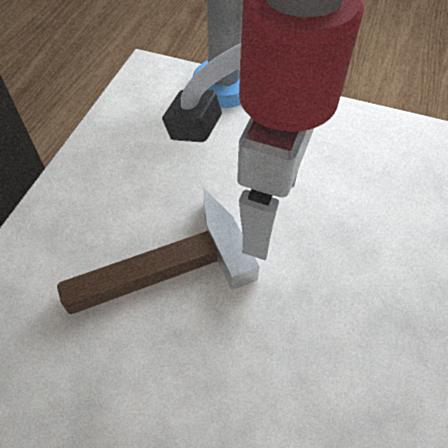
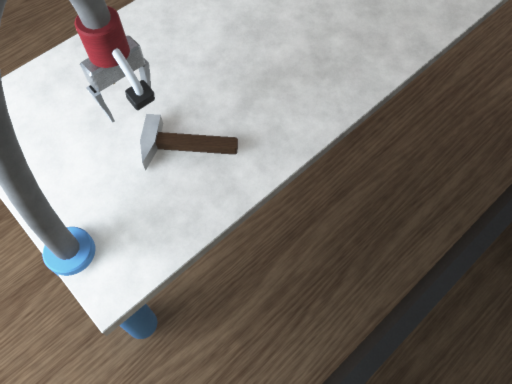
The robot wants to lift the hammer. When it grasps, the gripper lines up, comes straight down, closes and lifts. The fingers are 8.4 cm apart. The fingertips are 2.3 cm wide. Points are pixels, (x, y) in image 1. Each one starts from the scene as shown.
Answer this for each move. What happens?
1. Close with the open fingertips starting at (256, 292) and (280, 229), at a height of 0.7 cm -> It slips out as the fingers close.
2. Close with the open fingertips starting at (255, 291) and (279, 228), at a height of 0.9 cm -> It slips out as the fingers close.
